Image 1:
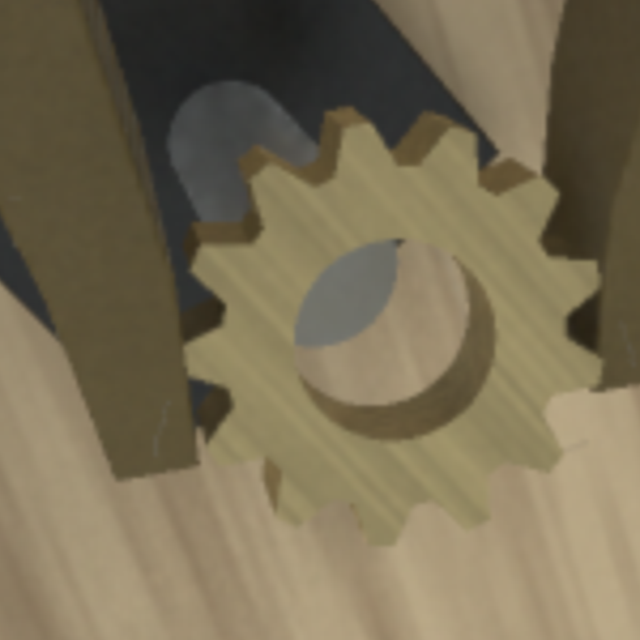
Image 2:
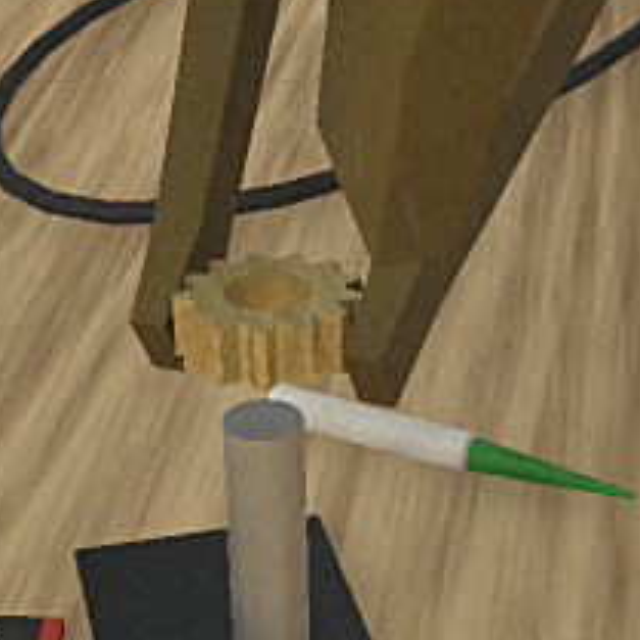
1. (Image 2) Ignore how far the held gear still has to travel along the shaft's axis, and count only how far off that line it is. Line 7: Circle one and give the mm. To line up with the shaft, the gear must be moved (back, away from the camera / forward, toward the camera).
Back, away from the camera, 1.1 mm

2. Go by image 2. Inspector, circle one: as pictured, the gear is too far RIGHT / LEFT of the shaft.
Right

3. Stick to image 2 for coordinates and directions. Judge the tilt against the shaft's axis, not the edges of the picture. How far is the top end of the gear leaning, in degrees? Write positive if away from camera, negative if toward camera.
+3°

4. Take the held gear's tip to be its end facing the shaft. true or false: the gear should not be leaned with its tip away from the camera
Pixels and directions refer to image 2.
false

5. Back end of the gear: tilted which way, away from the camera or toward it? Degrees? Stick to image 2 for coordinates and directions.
Away from the camera, 3°
